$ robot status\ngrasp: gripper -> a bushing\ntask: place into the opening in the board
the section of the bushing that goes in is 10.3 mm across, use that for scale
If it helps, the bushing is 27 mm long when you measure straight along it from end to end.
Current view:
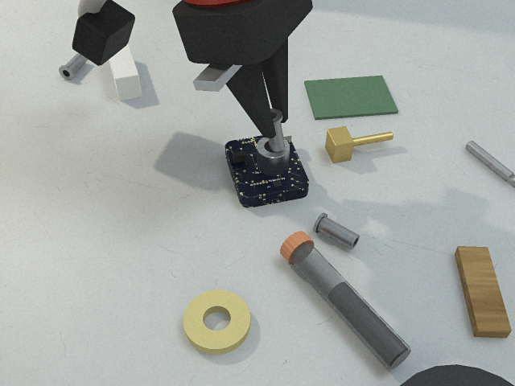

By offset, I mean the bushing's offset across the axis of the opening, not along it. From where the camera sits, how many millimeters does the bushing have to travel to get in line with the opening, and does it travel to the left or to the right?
2.9 mm, to the left

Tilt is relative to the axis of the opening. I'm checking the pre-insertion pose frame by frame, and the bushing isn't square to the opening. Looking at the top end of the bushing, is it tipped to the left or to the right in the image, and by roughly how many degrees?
To the left, about 10°
